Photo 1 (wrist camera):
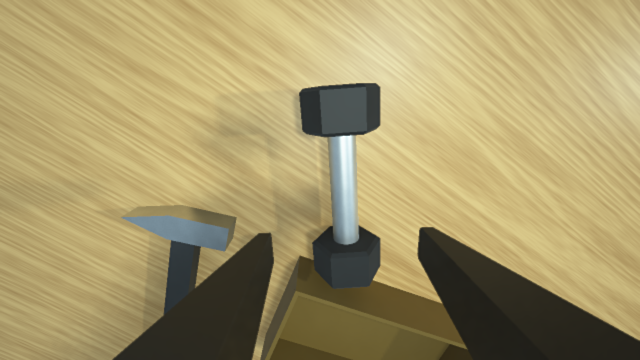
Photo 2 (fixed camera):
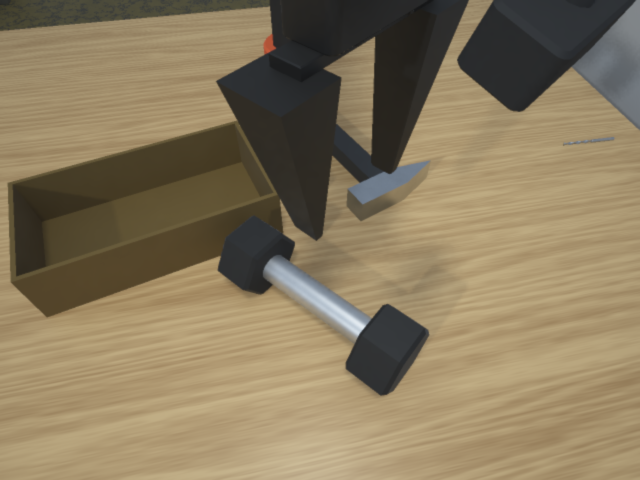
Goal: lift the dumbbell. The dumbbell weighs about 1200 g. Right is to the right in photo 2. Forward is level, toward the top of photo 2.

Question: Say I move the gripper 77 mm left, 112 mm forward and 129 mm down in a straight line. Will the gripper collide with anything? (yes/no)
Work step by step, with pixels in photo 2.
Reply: Path of the gripper's tip: (348, 198) to (259, 206)
Height above the table: 148 mm to 19 mm
After 133 mm, a finger hits the dumbbell at (254, 230).
Answer: yes
